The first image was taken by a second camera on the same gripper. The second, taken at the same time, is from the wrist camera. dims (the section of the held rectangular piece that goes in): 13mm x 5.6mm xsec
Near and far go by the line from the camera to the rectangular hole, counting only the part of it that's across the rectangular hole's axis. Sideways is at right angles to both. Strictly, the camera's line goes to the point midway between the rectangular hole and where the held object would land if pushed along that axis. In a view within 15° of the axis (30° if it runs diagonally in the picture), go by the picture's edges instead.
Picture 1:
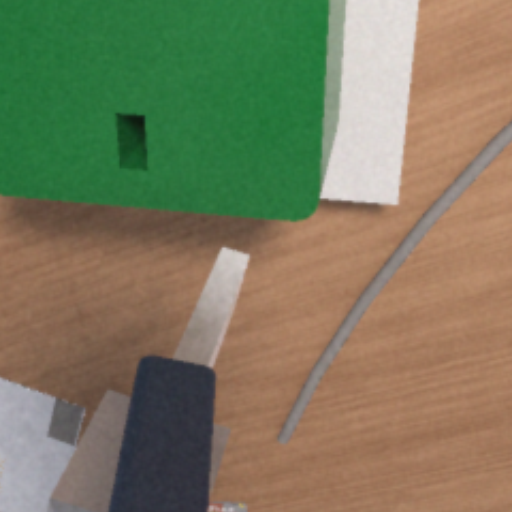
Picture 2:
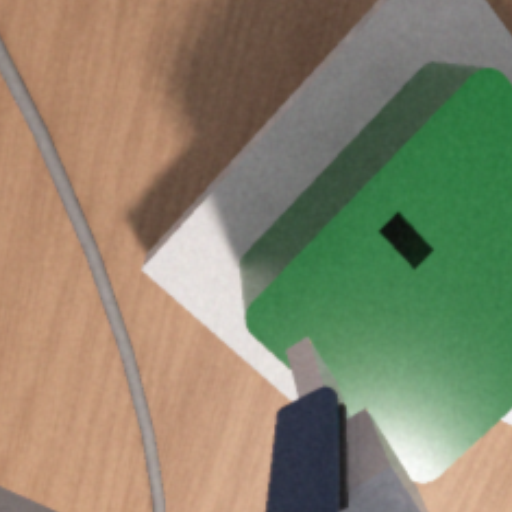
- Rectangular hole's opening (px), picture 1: (132, 142)
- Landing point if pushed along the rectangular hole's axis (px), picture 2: (294, 308)
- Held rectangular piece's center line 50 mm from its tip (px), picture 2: (345, 471)
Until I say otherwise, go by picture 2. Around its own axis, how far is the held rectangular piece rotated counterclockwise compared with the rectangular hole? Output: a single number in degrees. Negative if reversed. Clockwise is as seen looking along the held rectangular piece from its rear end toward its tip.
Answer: -14
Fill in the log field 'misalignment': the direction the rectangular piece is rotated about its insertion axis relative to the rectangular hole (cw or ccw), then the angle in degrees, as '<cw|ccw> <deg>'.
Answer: cw 14
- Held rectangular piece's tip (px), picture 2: (312, 366)
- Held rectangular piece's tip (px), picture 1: (228, 277)
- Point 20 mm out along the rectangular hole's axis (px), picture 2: (423, 258)
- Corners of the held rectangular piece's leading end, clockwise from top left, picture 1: (222, 246), (249, 255), (234, 307), (208, 299)
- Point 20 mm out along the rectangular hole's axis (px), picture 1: (105, 174)
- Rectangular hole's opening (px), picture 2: (406, 240)
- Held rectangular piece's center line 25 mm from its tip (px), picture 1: (199, 349)
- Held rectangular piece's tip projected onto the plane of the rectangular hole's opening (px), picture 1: (265, 185)
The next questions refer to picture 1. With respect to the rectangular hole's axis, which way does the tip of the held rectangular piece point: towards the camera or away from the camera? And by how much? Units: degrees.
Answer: Away, 1°
